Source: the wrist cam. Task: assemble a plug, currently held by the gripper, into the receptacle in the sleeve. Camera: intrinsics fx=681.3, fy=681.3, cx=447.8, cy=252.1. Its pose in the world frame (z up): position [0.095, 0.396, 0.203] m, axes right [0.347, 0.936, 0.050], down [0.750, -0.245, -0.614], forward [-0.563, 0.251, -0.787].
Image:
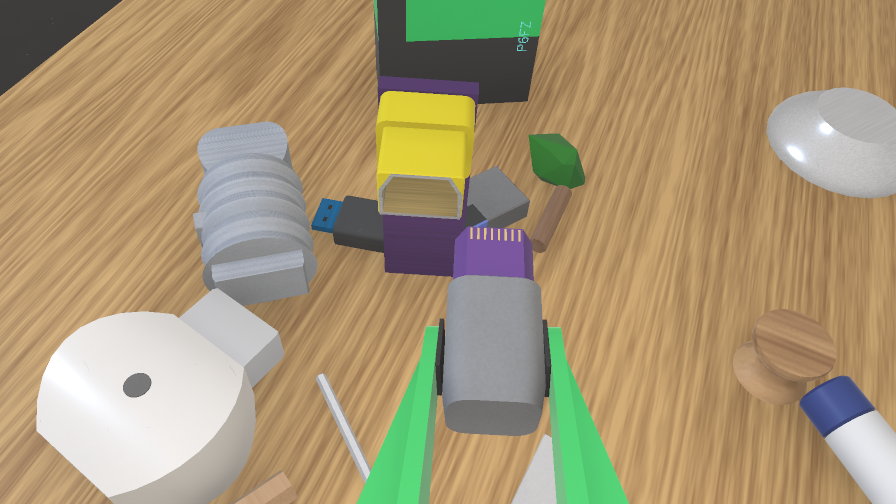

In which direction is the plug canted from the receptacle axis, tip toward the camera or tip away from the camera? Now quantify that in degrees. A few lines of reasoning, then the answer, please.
Tip at (493, 244)
30 mm back along its center line: (492, 351)
If it were straight, that would be at (493, 351)
The difference has a component of 0.0 px away from the camera
At about 2.33 px/mm, that's 0.0 / 2.33 = 0.0 mm
Its rear end leans asin(0.0 / 30) = 0° that way
So: 0 degrees

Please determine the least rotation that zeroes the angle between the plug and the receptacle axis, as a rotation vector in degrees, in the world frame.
[0, 0, 0]

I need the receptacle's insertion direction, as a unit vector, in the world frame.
[-0.92, 0.39, 0.00]

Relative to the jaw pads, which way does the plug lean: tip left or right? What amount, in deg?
0 degrees

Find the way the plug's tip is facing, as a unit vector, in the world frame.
[-0.92, 0.39, 0.00]

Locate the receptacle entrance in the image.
(420, 196)

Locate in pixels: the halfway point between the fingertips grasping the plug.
(493, 334)

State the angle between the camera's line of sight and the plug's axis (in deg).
51

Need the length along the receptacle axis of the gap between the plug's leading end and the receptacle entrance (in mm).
13.9

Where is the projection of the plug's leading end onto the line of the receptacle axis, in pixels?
(416, 238)

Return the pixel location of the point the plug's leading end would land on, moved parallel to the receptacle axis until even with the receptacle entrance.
(493, 202)
